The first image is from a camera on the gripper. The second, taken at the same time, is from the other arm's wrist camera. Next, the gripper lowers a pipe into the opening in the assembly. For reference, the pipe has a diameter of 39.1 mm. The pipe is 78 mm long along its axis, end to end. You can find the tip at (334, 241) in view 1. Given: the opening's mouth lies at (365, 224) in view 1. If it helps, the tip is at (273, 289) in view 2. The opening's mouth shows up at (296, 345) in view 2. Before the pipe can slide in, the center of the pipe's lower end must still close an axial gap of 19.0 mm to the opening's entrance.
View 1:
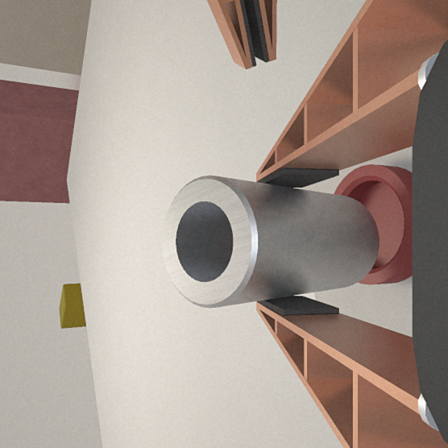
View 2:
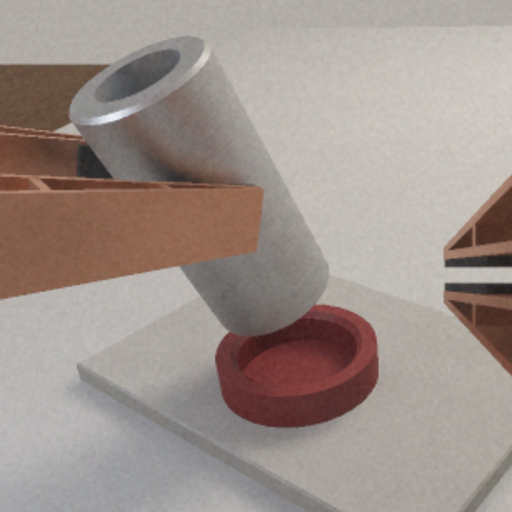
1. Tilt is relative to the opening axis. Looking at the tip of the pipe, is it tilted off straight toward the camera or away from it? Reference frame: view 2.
Away
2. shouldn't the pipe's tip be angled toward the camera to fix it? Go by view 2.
yes
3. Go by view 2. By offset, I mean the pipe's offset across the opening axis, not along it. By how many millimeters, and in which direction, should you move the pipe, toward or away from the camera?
5.7 mm toward the camera
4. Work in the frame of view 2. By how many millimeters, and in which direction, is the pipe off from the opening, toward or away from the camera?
5.7 mm away from the camera
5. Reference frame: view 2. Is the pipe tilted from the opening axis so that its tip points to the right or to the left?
right
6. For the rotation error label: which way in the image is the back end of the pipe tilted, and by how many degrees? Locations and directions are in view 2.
Left, 19°
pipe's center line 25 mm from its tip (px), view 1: (302, 241)
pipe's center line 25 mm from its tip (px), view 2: (237, 232)
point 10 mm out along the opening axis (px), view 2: (293, 319)
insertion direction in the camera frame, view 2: [0.04, 0.88, 0.48]
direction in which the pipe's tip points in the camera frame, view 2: [0.32, 0.69, 0.65]
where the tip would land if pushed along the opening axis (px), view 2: (280, 338)
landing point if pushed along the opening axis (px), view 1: (368, 241)
